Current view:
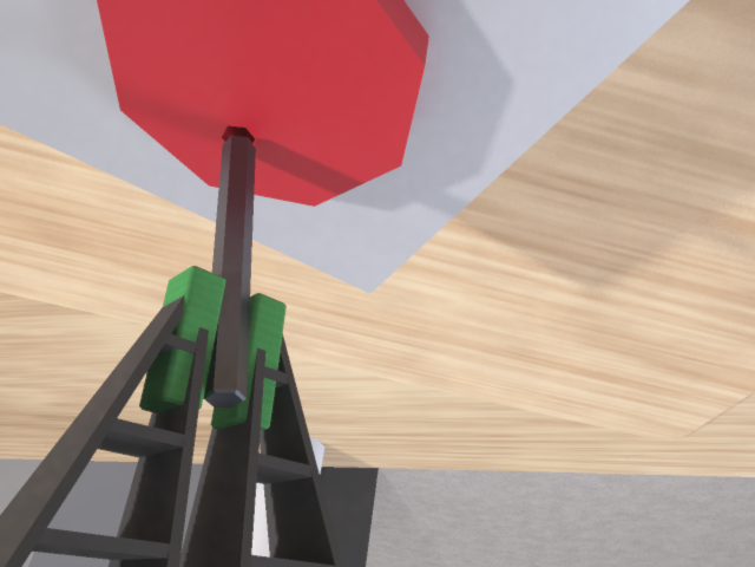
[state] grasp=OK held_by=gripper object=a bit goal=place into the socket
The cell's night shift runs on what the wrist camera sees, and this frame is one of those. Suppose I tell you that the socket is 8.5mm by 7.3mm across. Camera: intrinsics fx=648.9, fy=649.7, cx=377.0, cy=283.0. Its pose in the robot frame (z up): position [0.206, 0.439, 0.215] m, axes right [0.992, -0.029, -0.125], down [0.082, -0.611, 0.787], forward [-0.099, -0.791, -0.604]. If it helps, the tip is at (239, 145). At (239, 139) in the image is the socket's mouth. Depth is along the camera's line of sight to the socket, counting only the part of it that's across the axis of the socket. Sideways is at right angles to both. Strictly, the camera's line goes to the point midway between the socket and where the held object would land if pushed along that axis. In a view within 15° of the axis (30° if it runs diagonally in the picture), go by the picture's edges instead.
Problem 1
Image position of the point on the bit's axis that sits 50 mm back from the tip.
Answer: (228, 329)

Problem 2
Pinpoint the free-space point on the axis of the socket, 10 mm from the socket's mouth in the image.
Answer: (227, 168)

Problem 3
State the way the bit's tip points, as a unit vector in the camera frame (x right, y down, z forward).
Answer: [-0.08, -0.81, 0.59]

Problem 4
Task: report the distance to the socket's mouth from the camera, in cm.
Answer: 15.8 cm

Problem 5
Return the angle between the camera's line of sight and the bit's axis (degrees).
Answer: 42.1°

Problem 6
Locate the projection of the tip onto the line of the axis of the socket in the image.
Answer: (236, 145)

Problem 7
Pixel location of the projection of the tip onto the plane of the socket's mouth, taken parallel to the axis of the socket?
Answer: (241, 139)

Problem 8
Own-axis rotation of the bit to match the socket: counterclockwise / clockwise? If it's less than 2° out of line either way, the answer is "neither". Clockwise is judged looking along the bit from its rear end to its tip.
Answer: counterclockwise

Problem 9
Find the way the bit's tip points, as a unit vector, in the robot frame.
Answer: [-0.21, 0.03, -0.98]

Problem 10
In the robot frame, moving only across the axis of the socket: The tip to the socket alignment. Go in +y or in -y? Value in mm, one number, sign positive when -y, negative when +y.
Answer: -0.1

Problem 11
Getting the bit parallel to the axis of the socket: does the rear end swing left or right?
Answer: left

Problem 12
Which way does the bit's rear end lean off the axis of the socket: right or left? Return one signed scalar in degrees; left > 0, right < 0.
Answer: -11.5

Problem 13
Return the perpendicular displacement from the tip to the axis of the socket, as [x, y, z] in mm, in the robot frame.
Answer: [-0.6, 0.1, 0.0]

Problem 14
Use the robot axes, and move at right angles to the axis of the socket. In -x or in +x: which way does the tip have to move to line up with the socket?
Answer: -x
